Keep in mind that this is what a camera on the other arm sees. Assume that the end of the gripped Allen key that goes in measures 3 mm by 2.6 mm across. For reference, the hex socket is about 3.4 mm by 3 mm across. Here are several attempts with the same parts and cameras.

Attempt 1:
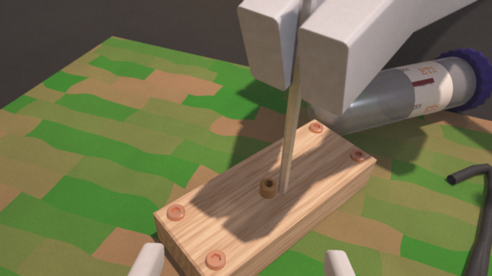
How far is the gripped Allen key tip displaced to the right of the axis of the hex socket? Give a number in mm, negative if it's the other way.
4.8
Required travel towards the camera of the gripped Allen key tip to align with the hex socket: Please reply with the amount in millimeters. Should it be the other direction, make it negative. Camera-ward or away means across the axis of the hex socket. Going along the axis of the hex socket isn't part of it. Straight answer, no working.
-2.5
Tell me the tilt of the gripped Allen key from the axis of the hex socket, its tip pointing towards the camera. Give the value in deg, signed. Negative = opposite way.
-11
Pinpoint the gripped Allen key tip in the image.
(282, 190)

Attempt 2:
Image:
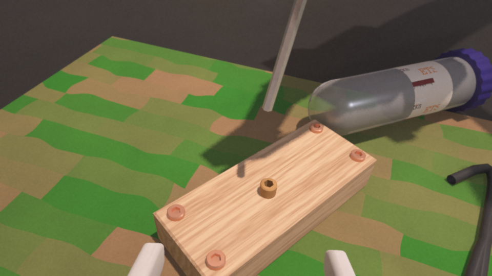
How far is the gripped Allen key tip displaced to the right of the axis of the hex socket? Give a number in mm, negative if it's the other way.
-3.4
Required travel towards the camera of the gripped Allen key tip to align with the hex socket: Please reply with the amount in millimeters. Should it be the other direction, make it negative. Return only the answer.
3.6
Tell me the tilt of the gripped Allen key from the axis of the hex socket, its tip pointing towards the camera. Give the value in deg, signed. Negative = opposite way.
14
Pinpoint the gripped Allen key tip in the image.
(266, 109)

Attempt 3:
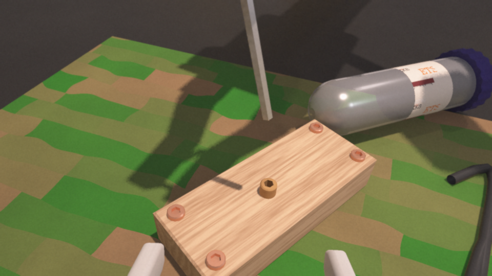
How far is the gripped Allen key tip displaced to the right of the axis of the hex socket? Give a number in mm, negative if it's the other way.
-2.8
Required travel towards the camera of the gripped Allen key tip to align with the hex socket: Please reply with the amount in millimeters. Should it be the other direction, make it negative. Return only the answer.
-2.1
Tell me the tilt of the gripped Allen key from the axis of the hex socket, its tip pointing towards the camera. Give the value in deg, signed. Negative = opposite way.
3
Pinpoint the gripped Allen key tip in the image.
(267, 117)

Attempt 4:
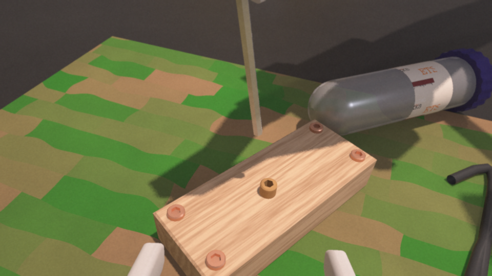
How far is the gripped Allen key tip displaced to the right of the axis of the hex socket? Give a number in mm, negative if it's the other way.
-5.2
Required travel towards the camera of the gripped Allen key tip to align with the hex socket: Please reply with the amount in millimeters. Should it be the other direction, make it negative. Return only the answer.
4.5
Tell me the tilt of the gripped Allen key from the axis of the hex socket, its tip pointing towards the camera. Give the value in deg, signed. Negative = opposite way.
-5
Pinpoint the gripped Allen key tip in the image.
(258, 133)

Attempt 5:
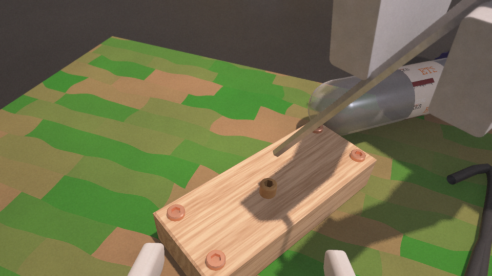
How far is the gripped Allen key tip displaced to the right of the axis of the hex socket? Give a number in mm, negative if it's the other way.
1.1
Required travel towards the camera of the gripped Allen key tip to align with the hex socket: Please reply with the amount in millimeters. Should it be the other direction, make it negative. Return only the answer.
2.2
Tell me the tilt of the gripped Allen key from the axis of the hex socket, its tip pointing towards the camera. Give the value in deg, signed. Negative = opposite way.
-21
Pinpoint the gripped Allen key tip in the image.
(276, 152)

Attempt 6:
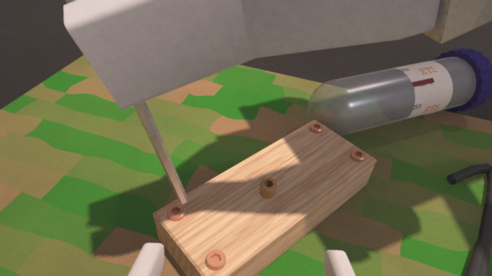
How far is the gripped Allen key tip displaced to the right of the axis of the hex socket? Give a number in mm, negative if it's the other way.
-27.8
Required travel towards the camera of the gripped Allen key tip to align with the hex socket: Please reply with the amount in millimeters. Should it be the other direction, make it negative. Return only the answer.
-7.4
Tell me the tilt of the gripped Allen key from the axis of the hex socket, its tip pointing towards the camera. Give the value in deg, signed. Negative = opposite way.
-3
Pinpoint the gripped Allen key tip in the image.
(183, 200)

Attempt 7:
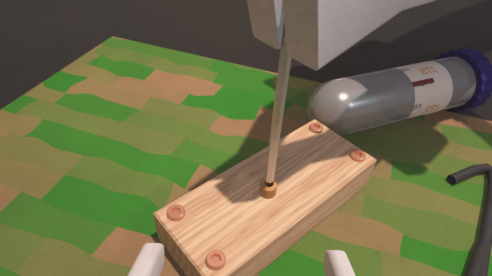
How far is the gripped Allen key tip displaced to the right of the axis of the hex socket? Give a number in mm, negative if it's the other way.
0.0
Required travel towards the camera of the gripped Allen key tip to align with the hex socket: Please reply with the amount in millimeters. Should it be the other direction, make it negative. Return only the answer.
0.0
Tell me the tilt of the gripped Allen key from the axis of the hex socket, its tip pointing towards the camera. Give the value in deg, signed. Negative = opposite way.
0
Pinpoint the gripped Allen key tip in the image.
(269, 180)
